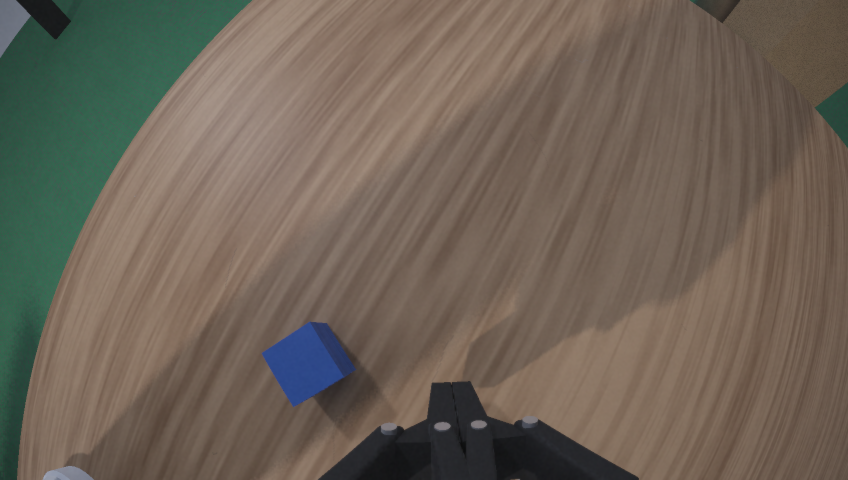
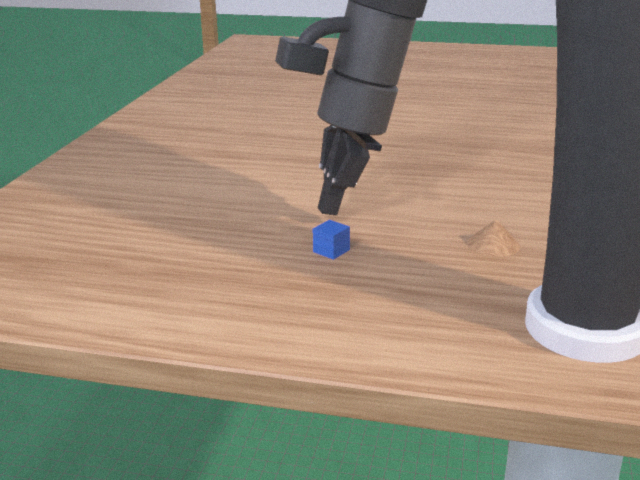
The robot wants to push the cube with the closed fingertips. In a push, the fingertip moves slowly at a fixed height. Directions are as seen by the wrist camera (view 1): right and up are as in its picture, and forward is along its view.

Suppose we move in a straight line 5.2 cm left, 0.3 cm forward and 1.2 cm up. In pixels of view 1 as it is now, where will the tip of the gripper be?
[321, 367]

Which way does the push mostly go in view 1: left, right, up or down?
left

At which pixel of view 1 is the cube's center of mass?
[310, 362]

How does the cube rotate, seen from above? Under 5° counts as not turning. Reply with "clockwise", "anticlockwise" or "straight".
straight

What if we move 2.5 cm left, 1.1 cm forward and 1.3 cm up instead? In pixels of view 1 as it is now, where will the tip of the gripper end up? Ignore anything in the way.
[387, 359]
